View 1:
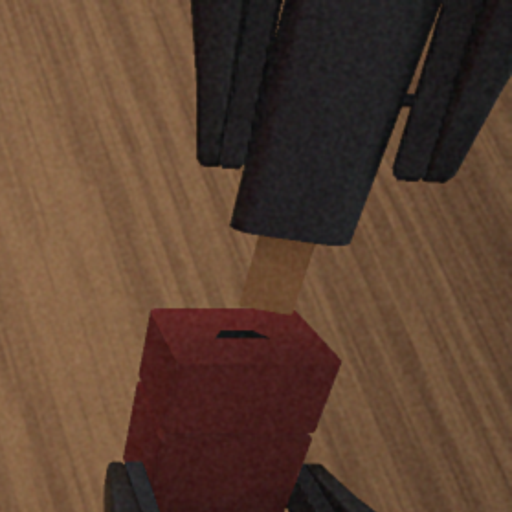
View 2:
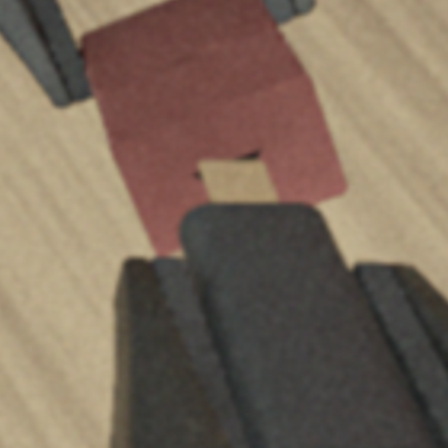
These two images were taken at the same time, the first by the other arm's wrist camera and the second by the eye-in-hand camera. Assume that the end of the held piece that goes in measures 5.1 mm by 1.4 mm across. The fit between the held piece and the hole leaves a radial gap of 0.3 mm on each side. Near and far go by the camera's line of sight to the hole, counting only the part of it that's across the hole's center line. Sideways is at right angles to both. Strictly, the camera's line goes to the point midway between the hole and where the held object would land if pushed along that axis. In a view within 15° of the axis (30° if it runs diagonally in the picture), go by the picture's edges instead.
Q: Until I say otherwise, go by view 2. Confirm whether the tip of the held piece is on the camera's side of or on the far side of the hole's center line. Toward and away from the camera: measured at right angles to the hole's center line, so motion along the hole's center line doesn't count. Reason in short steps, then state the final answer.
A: View 2: tip at x=229, y=168, hole at x=229, y=170
View 1: tip at x=265, y=308, hole at x=239, y=334
Let g be the gap along the axis, d the offset away from view 2's camera, and s the offset to the right in view 2
s ≈ 0.0 mm
In view 2 it looks -0.2 mm out along the axis: 0.57 g + 0.82 d = -0.2
In view 1 it looks 3.1 mm out along the axis: 0.9 g + 0.39 d - 0.2 s = 3.1
Solving: g = 5.1 mm, d = -3.8 mm
Final answer: camera's side
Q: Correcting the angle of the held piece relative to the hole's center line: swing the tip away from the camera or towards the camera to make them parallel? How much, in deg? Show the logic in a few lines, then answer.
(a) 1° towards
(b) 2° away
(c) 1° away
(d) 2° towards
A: If it were straight, the held piece would be seen about 35° from end-on
It's seen about 37° from end-on
Its back end leans 37 - 35 = 2° away from the camera, so its tip points towards the camera
Final answer: b
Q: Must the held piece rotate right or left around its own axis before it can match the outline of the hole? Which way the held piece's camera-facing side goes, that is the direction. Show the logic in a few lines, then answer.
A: Across its tip, its midline runs from x=197, y=168 to x=260, y=168
Matched to the hole, that would run from x=199, y=178 to x=259, y=158
So it's rolled about 24° right
Final answer: left
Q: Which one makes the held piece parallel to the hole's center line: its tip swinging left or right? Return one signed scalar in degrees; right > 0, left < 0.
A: -2
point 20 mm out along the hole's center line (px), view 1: x=290, y=151
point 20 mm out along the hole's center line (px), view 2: x=293, y=313
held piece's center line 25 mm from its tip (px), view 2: x=309, y=387
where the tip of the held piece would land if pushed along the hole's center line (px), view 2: x=215, y=137
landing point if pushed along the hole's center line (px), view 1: x=252, y=350
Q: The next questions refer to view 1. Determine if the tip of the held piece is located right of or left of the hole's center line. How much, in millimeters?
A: right, 1.7 mm
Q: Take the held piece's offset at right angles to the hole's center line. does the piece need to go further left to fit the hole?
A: yes
